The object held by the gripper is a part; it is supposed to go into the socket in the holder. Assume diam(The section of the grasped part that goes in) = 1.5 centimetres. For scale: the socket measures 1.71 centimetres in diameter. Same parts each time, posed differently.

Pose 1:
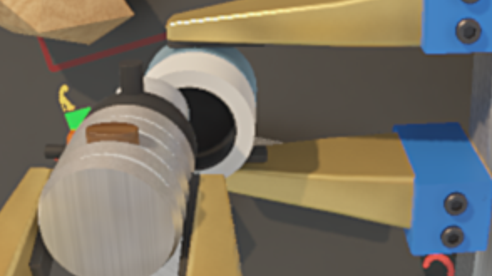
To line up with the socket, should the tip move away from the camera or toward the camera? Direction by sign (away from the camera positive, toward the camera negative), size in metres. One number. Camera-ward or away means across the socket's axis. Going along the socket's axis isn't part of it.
0.003
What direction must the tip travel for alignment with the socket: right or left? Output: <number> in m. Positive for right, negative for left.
0.009
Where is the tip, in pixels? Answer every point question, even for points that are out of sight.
(149, 112)

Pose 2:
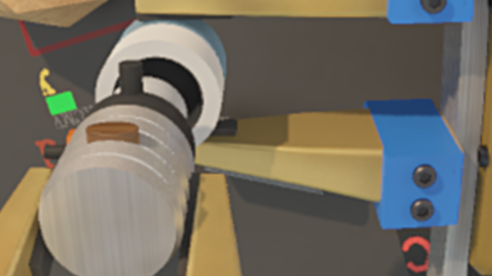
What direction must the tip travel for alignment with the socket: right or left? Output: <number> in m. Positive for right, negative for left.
0.001
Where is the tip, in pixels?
(148, 113)
